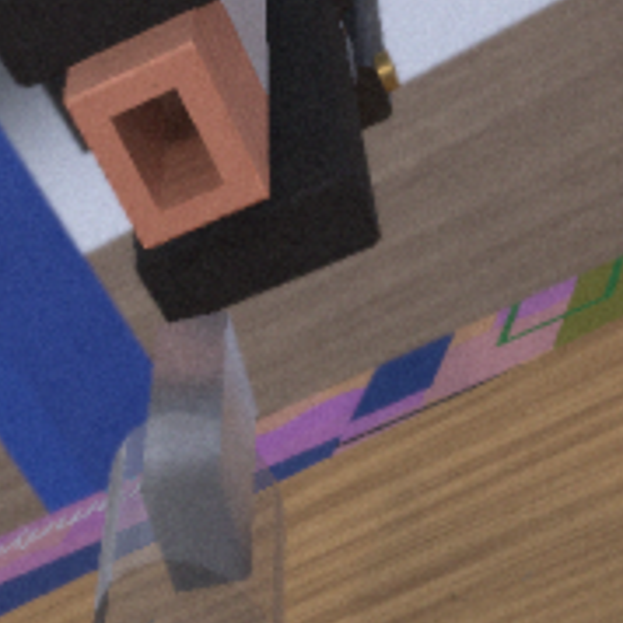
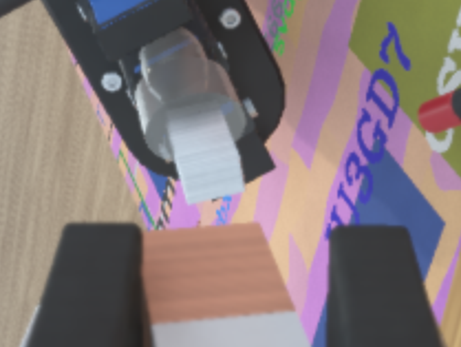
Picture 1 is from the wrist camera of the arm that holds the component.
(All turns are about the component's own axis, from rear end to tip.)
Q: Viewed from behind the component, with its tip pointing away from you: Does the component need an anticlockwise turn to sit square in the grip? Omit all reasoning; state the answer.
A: no
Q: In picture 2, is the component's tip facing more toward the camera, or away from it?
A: toward
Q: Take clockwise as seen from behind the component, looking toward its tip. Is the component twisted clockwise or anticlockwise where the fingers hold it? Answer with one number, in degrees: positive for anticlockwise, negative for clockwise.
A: +16
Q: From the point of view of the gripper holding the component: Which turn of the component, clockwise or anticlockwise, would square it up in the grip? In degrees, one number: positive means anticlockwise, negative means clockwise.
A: -16
